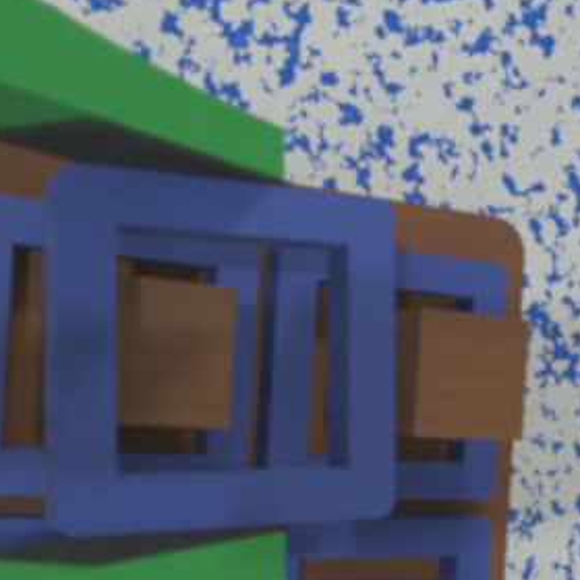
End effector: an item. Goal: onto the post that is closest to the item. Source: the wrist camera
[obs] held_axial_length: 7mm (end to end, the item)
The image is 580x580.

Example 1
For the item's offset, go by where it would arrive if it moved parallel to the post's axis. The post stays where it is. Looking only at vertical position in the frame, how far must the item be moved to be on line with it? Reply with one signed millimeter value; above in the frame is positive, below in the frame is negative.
+0.6 mm
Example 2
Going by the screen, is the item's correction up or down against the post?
The correction is up on the screen.
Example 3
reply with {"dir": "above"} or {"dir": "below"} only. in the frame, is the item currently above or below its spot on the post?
{"dir": "below"}
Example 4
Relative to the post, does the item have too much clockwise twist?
No.
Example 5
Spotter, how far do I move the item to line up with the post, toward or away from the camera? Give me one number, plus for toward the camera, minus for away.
+6.7 mm
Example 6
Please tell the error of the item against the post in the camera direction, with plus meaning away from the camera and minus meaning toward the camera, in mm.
+6.7 mm
